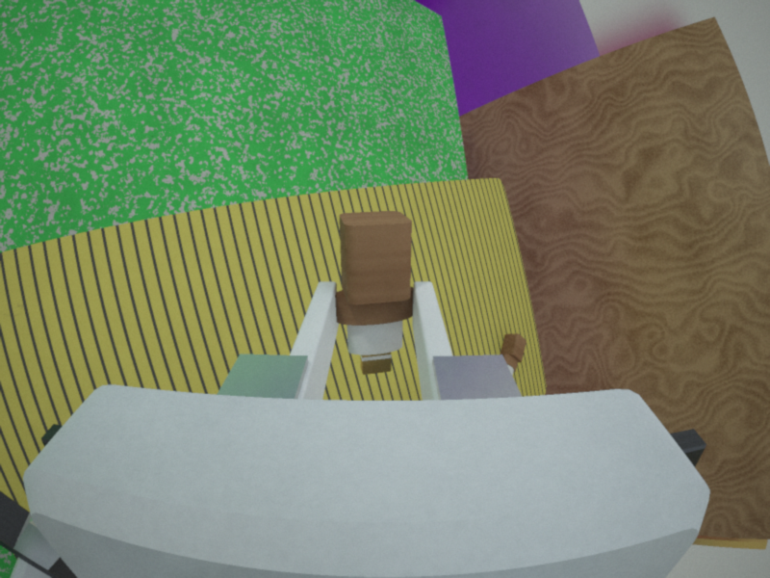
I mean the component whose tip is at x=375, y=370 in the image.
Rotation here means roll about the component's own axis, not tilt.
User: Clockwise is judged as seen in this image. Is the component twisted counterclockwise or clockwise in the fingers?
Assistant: counterclockwise
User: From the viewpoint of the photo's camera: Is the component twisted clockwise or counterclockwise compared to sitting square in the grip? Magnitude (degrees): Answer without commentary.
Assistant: counterclockwise, 12.5°
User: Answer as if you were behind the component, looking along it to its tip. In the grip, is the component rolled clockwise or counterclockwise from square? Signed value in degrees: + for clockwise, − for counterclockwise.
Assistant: -12.5
